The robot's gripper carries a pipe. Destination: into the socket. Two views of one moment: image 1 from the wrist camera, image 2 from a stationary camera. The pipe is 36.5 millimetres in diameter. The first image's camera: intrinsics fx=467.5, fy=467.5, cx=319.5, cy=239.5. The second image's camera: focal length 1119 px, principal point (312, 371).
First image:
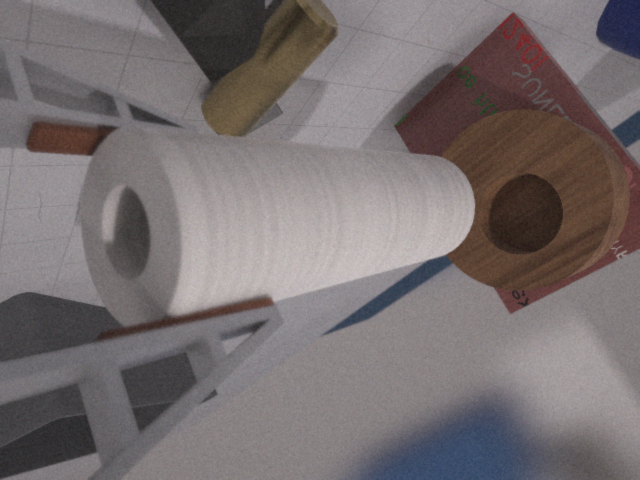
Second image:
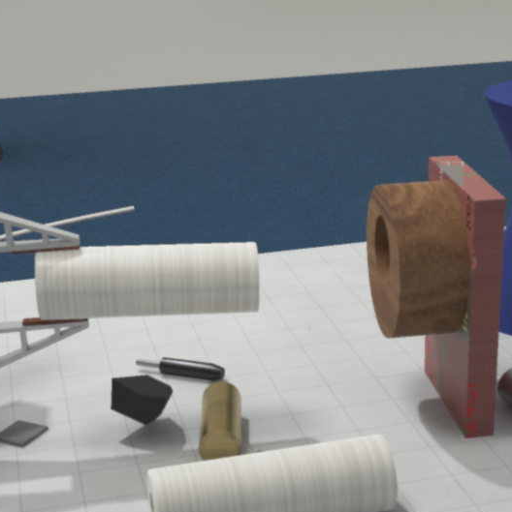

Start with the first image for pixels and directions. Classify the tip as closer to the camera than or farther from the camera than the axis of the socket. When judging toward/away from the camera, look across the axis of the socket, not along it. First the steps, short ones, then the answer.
The first image: tip at (424, 207), socket at (518, 213)
The second image: tip at (256, 277), socket at (382, 249)
Let g be the gap along the axis, d the offset away from the first image's camera, and s the offset downward in the first image
s ≈ -4.7 mm
In the first image it looks 30.5 mm out along the axis: 0.33 g + 0.94 d + 0.03 s = 30.5
In the second image it looks 66.6 mm out along the axis: 0.98 g - 0.13 d - 0.16 s = 66.6
Solving: g = 68.3 mm, d = 8.6 mm
=> farther
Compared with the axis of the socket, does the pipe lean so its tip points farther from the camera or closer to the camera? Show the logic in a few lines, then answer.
Tip at (424, 207)
50 mm back along its center line: (338, 214)
If it were straight, that would be at (333, 210)
The difference has a component of 5.1 px closer to the camera
At about 2.78 px/mm, that's 5.1 / 2.78 = 1.8 mm
Its back end leans asin(1.8 / 50) = 2° that way, so its tip points farther from the camera
=> farther
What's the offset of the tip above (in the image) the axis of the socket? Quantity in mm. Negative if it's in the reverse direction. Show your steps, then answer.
Tip at (424, 207), socket at (518, 213)
Gap along the axis ≈ 68.4 mm
Pushed straight in, it lands at (499, 204)
Its miss has a component of 10.3 px up in the image
Scale that way ≈ 2.19 px/mm
Offset = 10.3 / 2.19 = 4.7 mm
=> 4.7
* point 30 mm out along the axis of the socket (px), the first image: (492, 216)
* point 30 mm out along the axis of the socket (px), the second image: (326, 253)
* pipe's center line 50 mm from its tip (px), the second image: (159, 280)
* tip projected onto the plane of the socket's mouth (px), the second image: (384, 267)
